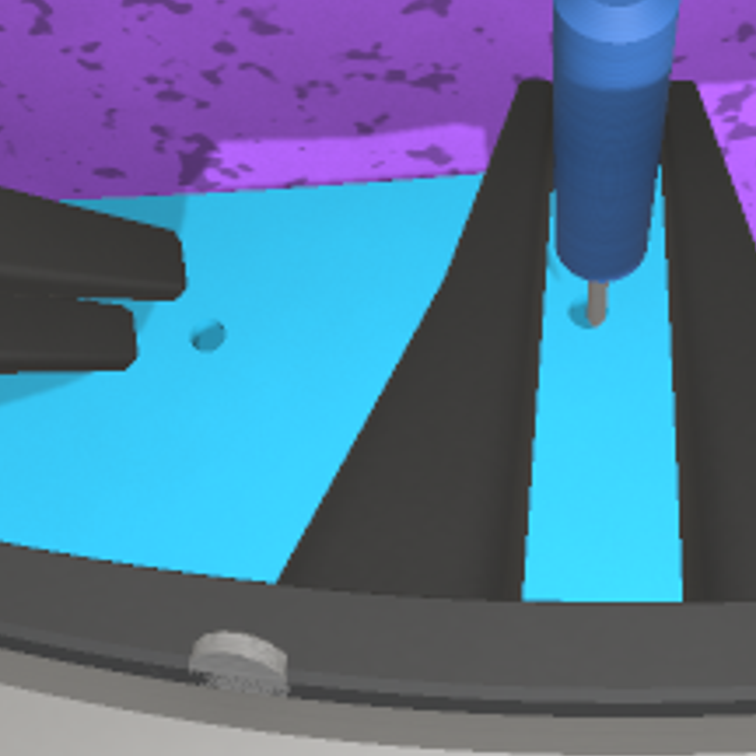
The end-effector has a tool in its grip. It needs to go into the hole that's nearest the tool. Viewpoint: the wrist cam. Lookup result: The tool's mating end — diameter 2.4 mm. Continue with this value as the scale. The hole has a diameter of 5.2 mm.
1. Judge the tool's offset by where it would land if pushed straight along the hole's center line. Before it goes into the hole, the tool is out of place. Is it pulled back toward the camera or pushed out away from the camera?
Pulled back
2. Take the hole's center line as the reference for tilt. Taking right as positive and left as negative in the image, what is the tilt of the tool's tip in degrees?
-3°
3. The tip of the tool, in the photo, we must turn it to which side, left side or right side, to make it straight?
right
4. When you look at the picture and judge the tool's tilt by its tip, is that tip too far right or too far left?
The tip is too far left.
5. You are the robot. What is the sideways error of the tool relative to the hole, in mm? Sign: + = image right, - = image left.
+0.8 mm
